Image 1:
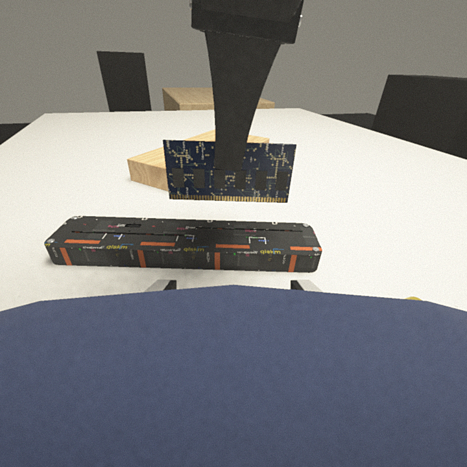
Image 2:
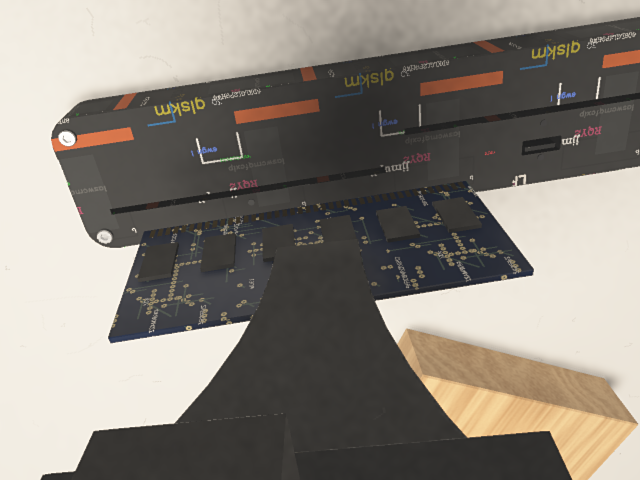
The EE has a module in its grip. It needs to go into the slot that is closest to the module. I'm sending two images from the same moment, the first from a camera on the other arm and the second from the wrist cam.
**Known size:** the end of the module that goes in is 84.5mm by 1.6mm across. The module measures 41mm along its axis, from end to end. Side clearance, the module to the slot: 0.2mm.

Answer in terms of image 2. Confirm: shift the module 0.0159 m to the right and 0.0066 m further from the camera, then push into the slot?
No. That move goes the wrong way. Shift the module 0.0159 m to the left and 0.0066 m further from the camera. Then guide it straight in.
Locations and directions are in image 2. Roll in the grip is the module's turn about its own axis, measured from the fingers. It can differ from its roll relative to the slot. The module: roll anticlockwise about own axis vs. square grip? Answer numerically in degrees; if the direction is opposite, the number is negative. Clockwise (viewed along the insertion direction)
0
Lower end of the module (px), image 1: (228, 200)
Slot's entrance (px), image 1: (248, 229)
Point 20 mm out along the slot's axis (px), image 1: (250, 206)
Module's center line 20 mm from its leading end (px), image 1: (229, 174)
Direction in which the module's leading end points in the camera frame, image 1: [-0.03, 0.84, 0.54]
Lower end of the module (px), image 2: (306, 208)
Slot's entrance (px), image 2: (248, 190)
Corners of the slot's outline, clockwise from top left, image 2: (114, 208), (380, 167), (381, 173), (116, 214)
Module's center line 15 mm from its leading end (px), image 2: (311, 238)
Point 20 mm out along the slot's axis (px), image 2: (247, 221)
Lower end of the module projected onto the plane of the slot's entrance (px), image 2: (300, 168)
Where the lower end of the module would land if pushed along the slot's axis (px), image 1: (227, 232)
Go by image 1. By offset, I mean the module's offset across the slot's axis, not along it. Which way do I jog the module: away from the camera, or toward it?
away
